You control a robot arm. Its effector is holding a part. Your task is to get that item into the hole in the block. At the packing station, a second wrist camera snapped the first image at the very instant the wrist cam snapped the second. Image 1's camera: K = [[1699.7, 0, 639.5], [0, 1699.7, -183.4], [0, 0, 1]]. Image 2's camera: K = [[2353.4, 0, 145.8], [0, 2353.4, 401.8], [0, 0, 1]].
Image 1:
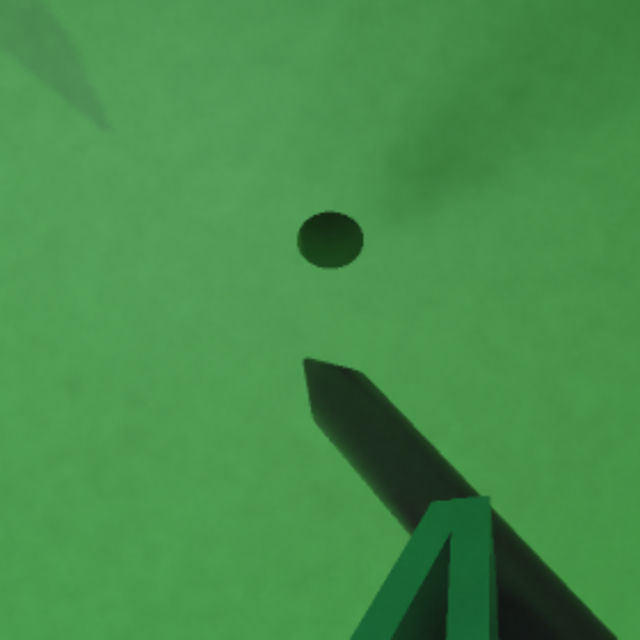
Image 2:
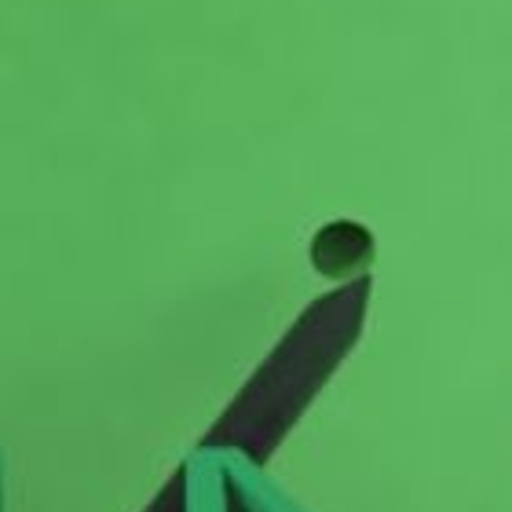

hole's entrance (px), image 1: (330, 240)
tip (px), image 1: (307, 361)
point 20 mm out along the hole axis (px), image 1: (304, 413)
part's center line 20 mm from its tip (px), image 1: (424, 492)
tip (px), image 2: (368, 277)
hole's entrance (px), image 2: (342, 250)
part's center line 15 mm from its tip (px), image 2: (283, 387)
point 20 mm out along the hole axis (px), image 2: (364, 366)
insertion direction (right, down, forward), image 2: [0.00, -0.45, 0.89]
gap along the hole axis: 11 mm
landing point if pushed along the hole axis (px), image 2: (356, 217)
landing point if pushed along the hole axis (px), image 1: (321, 271)

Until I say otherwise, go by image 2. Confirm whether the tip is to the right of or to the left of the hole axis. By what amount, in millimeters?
right, 2 mm

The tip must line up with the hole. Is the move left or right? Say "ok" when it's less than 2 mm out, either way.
ok

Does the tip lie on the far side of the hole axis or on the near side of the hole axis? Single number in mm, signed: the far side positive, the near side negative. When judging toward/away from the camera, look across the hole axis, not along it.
-2

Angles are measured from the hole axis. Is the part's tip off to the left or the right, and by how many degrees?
The right, 28°

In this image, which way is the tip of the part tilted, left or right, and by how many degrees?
Right, 28 degrees

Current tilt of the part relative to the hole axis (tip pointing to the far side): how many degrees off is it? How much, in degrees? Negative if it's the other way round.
-3

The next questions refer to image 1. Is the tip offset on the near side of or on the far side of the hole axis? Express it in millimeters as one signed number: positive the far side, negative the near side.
3

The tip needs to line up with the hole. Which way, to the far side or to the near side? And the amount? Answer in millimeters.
near side, 3 mm

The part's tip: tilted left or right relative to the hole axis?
left

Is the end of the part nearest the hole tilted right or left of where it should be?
left
